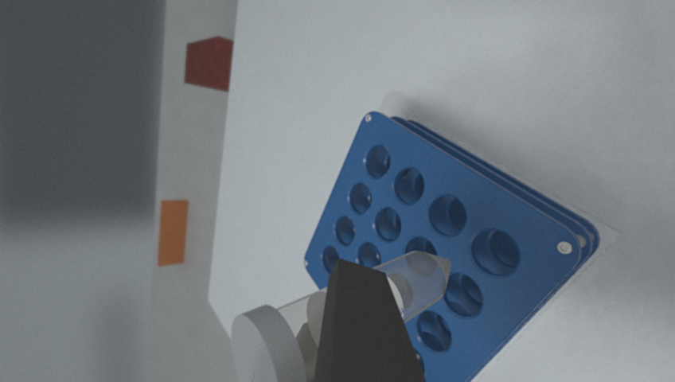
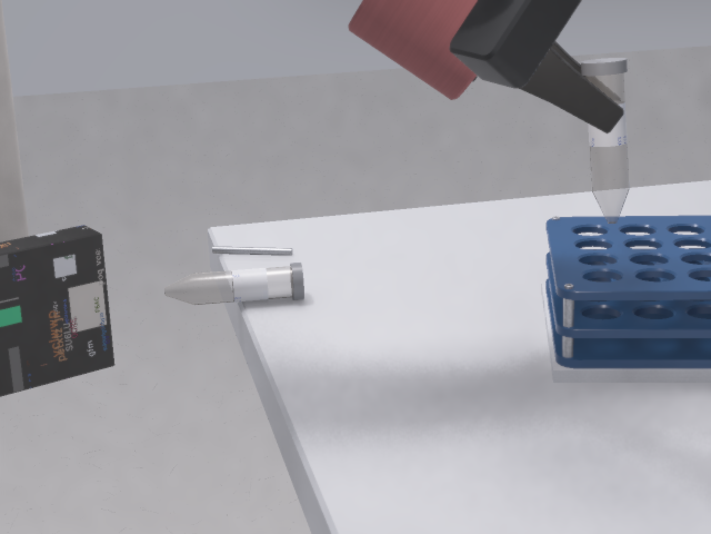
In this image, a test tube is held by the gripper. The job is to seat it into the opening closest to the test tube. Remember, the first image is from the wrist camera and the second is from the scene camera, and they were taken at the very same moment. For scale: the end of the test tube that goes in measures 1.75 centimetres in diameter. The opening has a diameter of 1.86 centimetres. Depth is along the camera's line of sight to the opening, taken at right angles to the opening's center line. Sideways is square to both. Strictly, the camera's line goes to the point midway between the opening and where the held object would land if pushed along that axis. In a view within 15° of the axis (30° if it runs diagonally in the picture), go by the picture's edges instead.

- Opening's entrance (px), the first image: [492, 253]
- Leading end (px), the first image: [445, 264]
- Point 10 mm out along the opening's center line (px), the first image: [481, 256]
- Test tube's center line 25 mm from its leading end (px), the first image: [405, 285]
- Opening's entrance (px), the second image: [602, 275]
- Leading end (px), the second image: [612, 222]
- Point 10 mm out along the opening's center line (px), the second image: [602, 255]
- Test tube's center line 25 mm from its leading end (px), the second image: [609, 170]
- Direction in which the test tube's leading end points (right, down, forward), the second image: [0.09, 0.97, 0.23]
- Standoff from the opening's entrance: 24.4 mm
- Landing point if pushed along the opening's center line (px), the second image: [611, 271]
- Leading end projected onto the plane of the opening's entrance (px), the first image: [475, 254]
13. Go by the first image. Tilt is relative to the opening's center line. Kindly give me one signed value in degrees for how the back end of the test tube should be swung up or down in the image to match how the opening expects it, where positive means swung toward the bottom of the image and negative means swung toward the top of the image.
-6°
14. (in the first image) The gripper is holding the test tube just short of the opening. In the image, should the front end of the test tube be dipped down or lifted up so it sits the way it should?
down
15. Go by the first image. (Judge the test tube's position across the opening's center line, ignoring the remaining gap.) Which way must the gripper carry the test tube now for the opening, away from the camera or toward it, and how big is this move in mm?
Toward the camera, 6.8 mm.
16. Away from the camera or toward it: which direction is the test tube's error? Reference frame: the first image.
Away from the camera.
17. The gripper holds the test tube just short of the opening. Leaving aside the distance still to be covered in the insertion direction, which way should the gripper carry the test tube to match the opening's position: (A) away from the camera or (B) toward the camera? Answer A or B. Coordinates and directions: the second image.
B
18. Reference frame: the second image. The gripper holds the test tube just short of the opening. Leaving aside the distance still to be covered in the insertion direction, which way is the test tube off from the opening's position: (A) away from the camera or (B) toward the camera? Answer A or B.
A
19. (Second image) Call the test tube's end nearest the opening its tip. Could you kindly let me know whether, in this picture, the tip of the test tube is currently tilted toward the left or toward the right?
The tip is tilted toward the right.
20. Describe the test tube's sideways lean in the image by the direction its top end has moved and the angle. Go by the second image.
Left, 4°
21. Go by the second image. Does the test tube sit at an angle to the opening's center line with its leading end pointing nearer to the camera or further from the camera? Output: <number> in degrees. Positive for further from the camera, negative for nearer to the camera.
-4
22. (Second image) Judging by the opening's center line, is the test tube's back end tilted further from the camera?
Yes
